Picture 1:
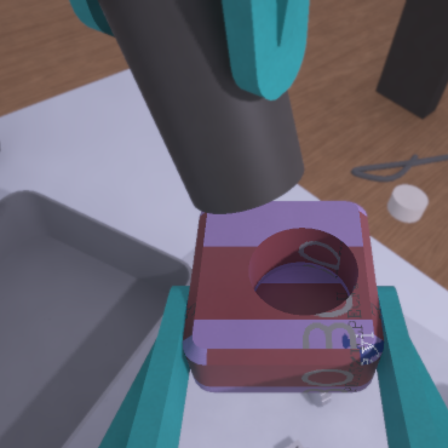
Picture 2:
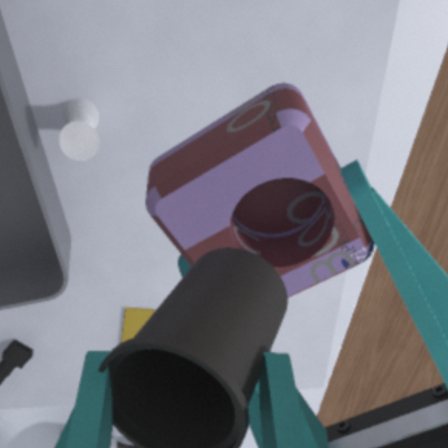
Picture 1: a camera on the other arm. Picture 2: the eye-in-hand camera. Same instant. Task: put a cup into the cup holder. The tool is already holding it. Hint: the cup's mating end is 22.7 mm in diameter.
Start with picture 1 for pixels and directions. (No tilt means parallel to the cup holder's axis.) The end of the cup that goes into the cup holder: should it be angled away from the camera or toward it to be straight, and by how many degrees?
Away from the camera, 16°
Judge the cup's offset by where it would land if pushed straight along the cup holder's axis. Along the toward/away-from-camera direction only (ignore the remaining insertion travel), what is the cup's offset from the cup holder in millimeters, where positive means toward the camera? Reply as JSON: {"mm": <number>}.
{"mm": -4.1}
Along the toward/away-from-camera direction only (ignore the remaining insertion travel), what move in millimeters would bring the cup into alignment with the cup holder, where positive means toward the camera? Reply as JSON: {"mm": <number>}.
{"mm": 4.1}
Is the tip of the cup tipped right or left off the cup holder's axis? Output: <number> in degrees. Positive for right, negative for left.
14
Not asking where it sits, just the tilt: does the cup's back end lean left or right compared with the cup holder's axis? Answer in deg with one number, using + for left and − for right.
14
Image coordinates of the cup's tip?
[247, 181]
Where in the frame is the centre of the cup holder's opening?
[303, 268]
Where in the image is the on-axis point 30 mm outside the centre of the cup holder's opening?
[309, 165]
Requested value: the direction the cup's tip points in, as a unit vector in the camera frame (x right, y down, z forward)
[0.25, 0.75, 0.61]
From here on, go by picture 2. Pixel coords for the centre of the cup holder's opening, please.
[281, 225]
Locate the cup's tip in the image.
[236, 294]
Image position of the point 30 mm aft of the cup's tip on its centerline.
[185, 380]
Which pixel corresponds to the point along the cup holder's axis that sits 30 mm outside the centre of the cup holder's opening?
[296, 306]
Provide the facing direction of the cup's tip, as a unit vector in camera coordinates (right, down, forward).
[0.36, -0.59, 0.72]
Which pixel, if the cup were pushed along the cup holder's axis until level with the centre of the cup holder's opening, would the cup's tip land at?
[231, 235]
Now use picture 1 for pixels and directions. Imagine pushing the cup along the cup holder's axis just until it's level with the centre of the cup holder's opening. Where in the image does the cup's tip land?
[253, 255]
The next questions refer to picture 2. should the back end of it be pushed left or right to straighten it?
right
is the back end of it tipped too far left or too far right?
left
